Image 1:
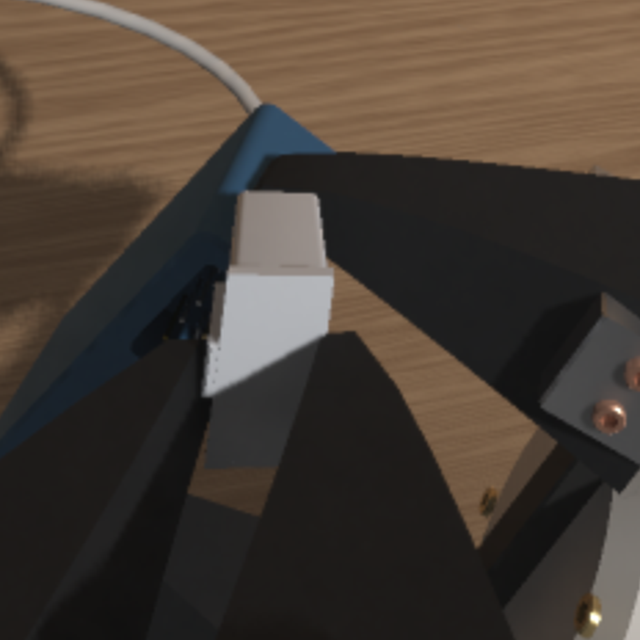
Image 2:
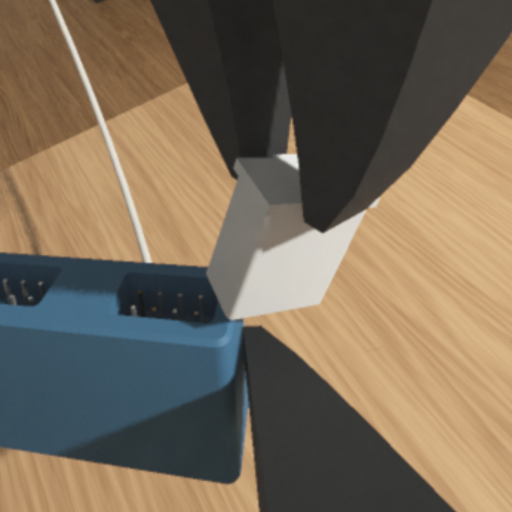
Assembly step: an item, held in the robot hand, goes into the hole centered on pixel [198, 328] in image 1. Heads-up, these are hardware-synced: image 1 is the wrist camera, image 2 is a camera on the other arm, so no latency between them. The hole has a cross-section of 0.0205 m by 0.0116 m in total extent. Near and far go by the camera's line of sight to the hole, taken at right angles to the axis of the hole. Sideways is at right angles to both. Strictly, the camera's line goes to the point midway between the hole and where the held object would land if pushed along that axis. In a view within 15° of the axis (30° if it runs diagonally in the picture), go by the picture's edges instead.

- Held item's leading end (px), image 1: [270, 262]
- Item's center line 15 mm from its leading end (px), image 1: [270, 320]
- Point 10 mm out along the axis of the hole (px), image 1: [174, 384]
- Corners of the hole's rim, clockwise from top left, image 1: [208, 261], [272, 307], [188, 391], [125, 348]
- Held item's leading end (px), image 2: [263, 287]
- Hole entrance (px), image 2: [166, 295]
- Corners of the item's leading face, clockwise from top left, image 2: [204, 271], [292, 259], [322, 304], [227, 322]
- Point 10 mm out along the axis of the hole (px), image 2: [161, 253]
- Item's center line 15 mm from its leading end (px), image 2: [288, 226]
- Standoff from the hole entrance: 0.35 cm
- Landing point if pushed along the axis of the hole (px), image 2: [263, 302]
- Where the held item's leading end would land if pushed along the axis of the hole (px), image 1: [276, 245]

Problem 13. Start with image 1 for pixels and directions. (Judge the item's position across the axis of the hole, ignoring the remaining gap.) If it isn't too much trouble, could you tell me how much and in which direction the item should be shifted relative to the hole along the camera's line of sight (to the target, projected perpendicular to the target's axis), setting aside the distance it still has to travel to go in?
17.9 mm away from the camera

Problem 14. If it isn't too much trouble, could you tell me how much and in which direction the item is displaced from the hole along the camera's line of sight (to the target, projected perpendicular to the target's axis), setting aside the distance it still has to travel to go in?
17.9 mm toward the camera

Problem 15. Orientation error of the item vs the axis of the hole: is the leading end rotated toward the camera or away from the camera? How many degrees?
17° away

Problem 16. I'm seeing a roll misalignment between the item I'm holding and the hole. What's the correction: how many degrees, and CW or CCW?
33° CW

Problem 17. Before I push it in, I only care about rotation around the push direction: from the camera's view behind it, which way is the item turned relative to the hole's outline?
Counterclockwise

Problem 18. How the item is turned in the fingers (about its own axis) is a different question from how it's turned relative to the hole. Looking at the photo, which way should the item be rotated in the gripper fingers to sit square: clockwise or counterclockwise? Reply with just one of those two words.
counterclockwise

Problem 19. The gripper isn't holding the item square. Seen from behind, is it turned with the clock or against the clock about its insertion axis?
It's turned with the clock.

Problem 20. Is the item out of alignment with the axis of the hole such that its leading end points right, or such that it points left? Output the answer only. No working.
Left

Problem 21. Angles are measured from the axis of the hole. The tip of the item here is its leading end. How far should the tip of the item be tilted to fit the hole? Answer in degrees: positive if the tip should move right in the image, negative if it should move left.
+8°

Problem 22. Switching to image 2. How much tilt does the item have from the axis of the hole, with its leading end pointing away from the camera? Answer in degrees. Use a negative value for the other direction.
+7

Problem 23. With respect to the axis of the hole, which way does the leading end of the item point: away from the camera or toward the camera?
Away
